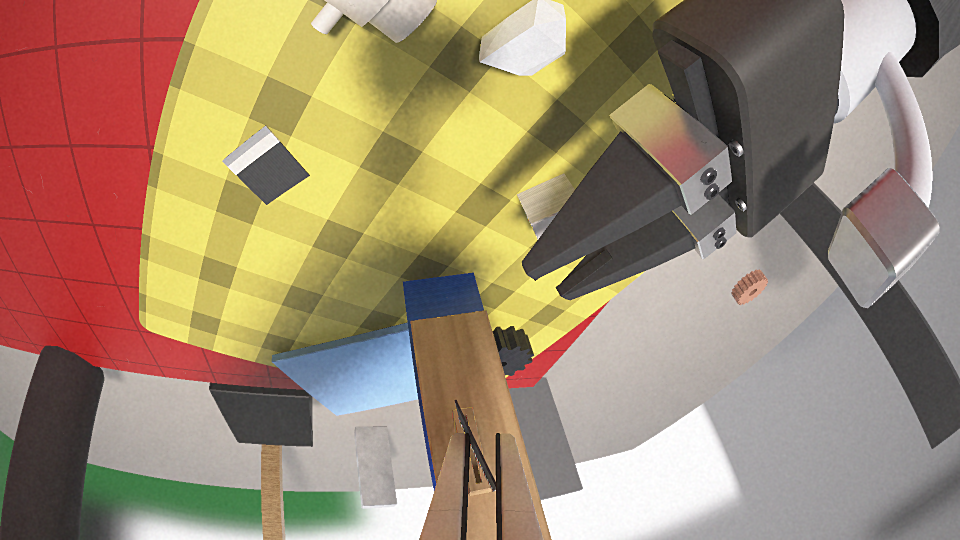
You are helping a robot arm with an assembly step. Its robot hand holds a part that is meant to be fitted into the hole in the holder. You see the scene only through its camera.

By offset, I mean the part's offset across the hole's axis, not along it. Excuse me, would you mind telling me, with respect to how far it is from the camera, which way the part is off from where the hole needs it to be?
Too near the camera
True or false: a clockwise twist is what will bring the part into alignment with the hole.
True
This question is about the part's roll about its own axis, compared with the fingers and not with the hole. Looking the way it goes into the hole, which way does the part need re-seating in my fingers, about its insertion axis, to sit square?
Clockwise
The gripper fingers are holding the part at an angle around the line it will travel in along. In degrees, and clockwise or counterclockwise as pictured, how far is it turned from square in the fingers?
26 degrees, counterclockwise
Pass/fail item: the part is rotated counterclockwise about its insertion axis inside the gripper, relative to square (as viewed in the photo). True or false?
True
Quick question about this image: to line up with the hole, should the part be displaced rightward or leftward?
It should be displaced leftward.
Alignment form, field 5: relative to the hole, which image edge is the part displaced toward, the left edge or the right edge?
Right edge
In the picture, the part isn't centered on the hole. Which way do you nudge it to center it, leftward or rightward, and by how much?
Leftward, 2.6 mm
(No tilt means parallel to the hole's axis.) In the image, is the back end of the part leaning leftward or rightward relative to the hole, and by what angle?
Leftward, 2°
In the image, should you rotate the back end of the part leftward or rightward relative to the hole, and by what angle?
Rightward, 2°
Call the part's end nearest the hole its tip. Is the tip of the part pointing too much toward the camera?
No
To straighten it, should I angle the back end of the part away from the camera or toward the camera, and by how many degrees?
Away from the camera, 8 degrees
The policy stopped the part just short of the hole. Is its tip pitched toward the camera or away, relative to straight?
Its tip is pitched away from the camera.
